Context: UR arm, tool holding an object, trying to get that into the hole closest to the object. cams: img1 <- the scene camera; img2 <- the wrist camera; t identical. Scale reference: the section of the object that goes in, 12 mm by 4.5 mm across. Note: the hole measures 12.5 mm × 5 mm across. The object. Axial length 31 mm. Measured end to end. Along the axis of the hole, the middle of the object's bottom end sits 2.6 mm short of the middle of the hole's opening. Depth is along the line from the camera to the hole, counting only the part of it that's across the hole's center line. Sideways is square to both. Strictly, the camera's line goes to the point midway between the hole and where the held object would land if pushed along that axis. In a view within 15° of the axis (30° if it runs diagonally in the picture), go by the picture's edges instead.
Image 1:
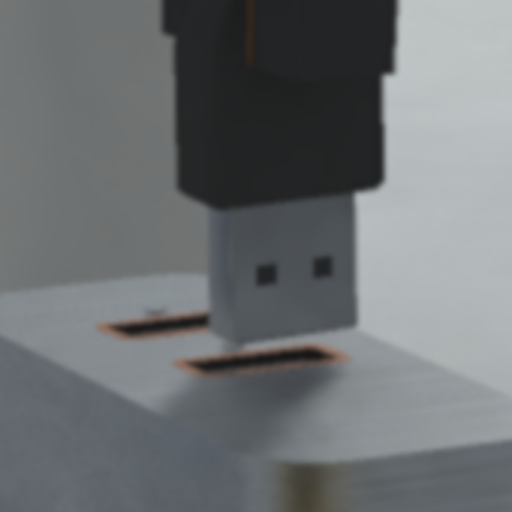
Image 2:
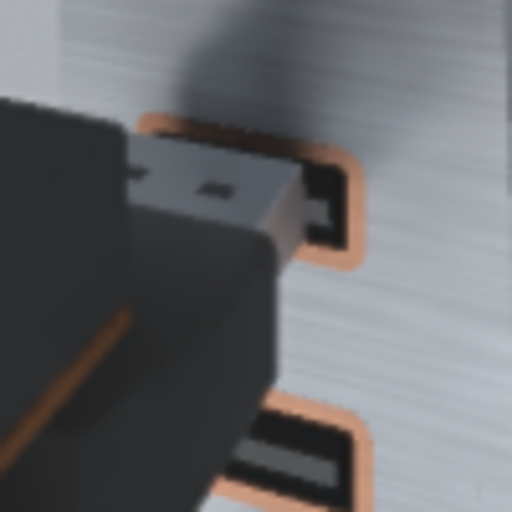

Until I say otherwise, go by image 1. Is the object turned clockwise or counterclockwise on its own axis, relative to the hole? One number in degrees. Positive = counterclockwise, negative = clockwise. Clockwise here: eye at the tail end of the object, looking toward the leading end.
0
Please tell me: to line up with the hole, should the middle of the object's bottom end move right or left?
left
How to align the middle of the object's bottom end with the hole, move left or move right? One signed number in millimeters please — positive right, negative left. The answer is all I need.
-1.9
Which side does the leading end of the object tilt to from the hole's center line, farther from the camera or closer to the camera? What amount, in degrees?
farther, 1°
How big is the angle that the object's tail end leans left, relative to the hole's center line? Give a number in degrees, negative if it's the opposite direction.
+1
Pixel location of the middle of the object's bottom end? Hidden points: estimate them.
(283, 331)
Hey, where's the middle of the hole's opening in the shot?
(261, 360)
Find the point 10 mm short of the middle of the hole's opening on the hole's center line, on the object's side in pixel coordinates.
(260, 244)
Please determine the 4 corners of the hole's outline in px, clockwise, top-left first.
(181, 362), (313, 346), (340, 358), (208, 375)
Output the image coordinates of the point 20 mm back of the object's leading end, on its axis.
(279, 98)
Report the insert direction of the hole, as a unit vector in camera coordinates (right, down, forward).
[0.02, 0.99, 0.13]
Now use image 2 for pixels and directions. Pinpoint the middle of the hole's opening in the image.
(246, 188)
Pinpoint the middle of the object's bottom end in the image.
(206, 183)
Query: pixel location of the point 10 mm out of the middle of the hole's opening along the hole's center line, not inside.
(187, 262)
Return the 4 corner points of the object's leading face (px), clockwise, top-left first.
(112, 126), (304, 163), (305, 243), (113, 202)
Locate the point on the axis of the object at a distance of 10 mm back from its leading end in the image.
(145, 254)
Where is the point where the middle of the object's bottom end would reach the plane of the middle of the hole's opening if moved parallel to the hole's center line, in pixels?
(221, 166)
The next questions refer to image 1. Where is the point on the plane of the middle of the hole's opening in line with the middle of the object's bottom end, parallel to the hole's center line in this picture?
(284, 361)
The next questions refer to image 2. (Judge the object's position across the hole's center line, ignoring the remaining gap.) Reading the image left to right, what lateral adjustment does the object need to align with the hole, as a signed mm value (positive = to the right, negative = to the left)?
+1.9 mm
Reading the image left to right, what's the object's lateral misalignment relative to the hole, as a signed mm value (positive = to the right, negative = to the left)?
-1.9 mm
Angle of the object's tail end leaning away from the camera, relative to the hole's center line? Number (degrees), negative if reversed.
-2
